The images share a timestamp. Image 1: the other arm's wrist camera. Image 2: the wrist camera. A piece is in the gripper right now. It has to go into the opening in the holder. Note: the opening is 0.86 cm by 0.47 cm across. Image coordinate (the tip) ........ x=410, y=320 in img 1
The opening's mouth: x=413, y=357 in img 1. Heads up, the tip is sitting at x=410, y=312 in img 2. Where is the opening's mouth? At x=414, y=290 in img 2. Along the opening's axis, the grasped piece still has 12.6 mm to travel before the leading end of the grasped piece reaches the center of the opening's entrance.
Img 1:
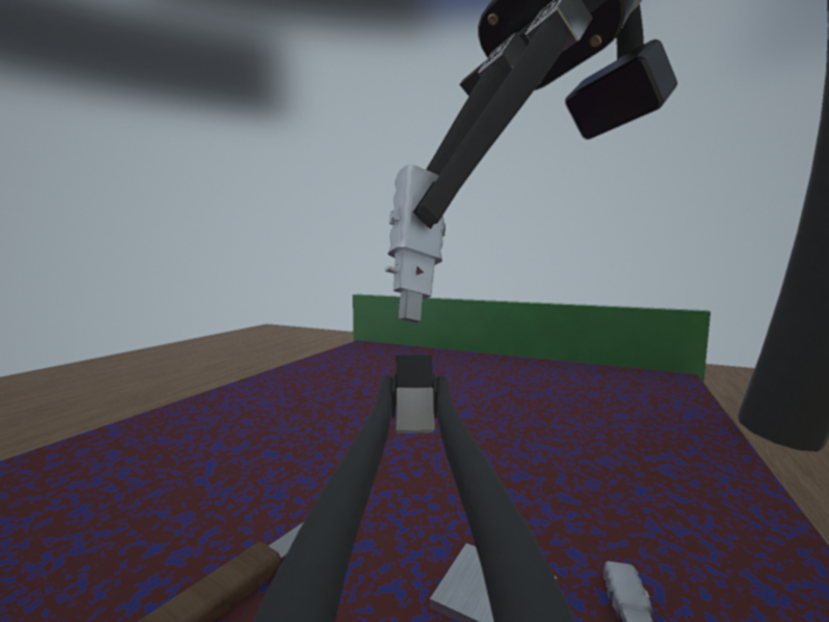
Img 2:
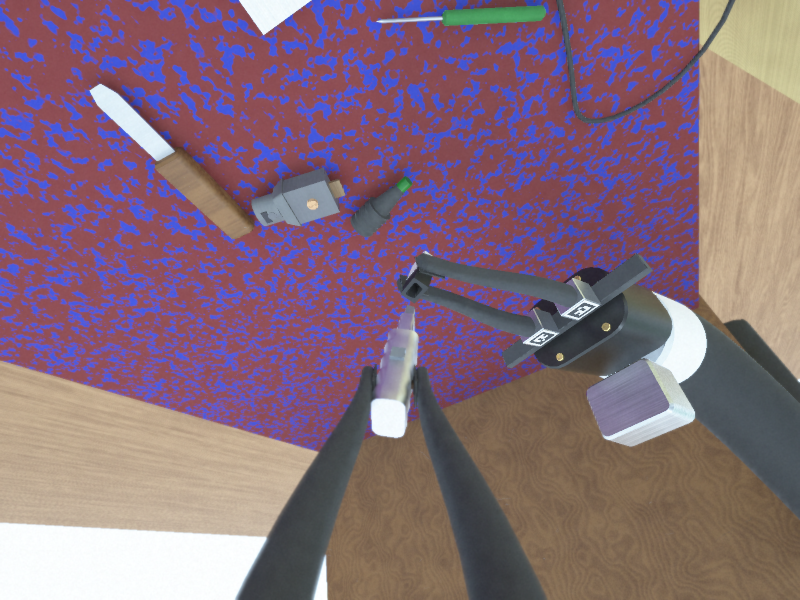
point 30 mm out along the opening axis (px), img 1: x=412, y=275
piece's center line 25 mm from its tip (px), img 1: x=415, y=252
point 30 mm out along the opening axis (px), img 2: x=397, y=335
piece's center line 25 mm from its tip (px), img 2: x=402, y=352
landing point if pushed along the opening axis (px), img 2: x=416, y=294
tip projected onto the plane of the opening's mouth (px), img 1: x=410, y=356

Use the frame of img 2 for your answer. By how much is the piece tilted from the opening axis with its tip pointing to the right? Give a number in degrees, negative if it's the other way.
-5

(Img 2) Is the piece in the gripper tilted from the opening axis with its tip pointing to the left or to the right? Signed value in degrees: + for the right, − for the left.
-5

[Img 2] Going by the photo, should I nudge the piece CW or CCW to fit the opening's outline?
Nudge it 31° CW.

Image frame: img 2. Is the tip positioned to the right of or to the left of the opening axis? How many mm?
2 mm right

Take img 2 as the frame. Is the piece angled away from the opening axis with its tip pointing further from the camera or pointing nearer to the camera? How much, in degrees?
4° further

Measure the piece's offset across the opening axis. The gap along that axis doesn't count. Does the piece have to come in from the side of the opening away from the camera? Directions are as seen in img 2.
Yes

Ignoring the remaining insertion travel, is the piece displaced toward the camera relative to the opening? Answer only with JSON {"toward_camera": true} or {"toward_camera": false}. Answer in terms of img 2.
{"toward_camera": false}

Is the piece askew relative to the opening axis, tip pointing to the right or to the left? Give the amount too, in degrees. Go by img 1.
5° left
